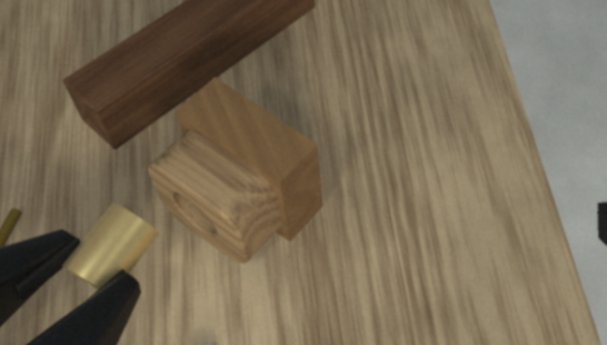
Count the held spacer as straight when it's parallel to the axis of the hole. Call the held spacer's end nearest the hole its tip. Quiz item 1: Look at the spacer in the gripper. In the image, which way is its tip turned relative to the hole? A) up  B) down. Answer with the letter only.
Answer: A
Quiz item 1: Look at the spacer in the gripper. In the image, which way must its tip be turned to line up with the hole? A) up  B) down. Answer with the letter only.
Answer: B
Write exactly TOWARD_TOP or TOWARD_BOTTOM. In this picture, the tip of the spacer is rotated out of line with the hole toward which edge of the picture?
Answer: TOWARD_TOP
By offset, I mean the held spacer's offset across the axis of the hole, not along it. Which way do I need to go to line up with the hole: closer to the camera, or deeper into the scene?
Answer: Closer to the camera.
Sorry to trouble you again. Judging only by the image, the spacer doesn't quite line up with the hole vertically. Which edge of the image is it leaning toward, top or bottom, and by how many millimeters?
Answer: Top, 14.7 mm
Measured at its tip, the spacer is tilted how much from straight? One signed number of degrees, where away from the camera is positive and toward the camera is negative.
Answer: -6°
